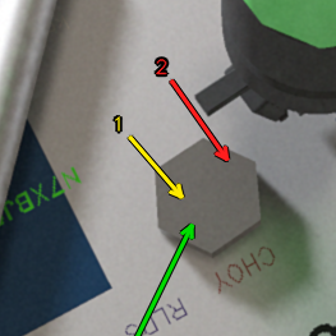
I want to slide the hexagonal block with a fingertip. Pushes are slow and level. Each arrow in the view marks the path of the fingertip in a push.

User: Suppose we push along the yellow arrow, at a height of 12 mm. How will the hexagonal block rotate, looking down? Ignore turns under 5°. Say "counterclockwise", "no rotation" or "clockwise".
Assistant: counterclockwise
